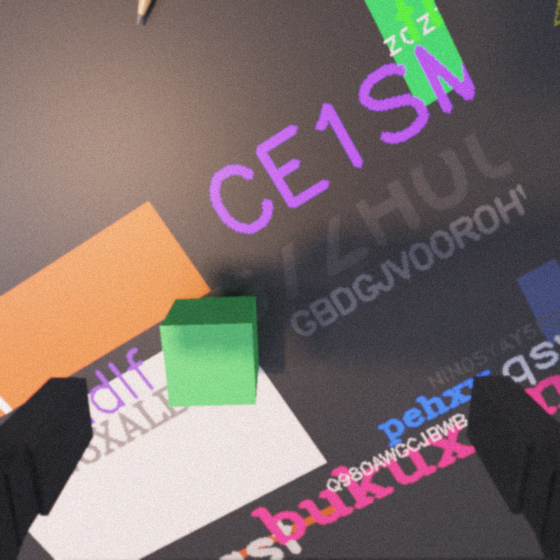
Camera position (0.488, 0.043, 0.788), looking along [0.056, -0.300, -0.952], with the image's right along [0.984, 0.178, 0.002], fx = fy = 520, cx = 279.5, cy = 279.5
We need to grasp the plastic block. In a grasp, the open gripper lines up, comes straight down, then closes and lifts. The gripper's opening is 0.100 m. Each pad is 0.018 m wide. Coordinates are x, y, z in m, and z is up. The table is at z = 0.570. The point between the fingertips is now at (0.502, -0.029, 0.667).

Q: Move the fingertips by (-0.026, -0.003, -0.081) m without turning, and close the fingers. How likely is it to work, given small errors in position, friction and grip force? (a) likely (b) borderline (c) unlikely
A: b

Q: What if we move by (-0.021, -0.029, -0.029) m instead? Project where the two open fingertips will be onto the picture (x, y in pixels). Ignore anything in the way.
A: (52, 425) and (353, 424)

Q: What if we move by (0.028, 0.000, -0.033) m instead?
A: (210, 366) and (514, 364)

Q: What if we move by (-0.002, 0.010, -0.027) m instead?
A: (117, 331) and (442, 329)

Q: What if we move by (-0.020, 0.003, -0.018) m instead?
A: (43, 353) and (384, 352)

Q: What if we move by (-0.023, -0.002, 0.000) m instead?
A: (3, 401) and (382, 400)

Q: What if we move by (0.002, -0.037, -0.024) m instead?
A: (115, 466) and (417, 465)

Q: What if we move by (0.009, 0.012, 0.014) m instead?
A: (110, 400) and (541, 398)
